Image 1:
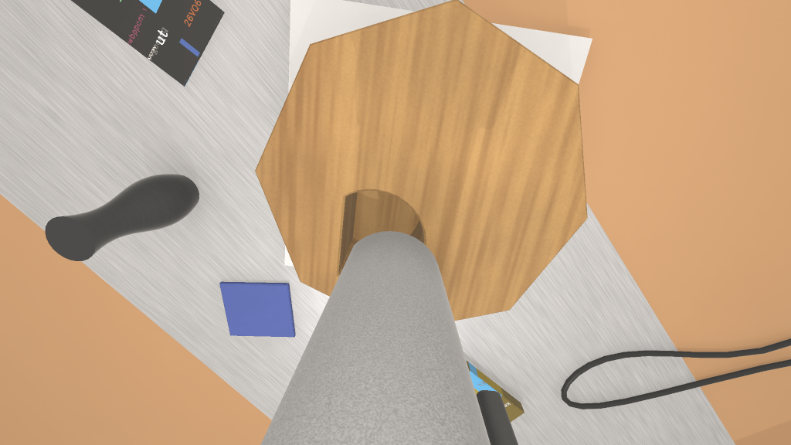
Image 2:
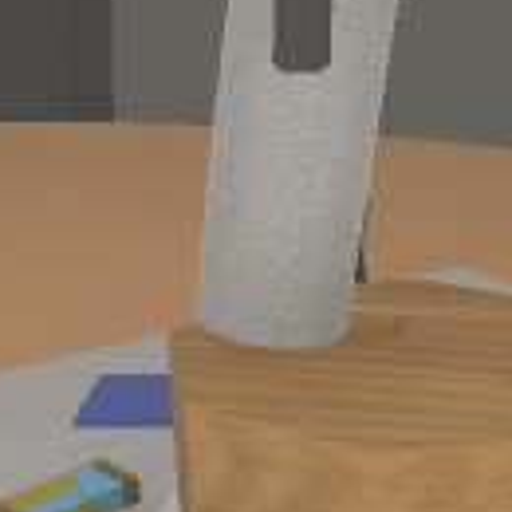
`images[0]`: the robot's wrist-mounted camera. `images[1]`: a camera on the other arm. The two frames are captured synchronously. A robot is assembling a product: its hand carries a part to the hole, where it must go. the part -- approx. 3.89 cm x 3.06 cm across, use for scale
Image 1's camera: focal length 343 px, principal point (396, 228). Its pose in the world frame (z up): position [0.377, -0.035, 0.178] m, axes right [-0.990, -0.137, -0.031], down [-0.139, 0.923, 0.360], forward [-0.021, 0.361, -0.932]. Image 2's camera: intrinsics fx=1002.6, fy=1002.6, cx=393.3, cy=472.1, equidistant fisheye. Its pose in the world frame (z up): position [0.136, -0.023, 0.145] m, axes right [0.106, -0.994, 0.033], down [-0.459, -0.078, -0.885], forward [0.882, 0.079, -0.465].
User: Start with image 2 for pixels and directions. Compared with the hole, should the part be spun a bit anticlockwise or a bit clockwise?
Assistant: clockwise
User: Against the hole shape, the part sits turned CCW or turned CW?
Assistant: CCW
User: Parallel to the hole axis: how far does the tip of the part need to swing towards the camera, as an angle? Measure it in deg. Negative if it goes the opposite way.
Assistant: 1.2
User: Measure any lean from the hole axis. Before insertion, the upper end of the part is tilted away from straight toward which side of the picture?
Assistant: Right
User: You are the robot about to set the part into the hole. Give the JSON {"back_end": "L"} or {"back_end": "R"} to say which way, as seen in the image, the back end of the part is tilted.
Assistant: {"back_end": "R"}
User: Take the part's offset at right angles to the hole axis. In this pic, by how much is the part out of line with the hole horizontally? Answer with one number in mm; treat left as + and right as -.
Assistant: +15 mm
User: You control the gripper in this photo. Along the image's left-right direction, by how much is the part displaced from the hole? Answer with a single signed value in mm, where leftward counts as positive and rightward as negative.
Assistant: +15 mm
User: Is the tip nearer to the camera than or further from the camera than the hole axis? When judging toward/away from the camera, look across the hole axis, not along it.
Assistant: Nearer
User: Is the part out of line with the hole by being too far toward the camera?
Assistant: Yes
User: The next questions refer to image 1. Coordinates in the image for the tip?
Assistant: (389, 279)
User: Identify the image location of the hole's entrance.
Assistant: (371, 242)
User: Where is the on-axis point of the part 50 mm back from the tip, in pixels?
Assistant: (382, 359)
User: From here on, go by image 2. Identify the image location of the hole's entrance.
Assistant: (329, 320)
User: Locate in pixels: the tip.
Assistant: (271, 319)
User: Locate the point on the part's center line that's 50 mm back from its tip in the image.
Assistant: (295, 127)
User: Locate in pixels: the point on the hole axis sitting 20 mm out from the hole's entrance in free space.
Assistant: (330, 247)
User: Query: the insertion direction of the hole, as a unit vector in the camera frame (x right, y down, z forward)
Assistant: [-0.03, 0.88, 0.46]
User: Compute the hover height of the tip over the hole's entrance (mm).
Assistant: 3 mm
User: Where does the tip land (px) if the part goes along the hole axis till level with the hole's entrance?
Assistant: (271, 328)
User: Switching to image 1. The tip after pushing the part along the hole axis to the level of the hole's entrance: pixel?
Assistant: (390, 276)
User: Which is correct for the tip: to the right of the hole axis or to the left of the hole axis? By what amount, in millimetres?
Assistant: Right, 9 mm
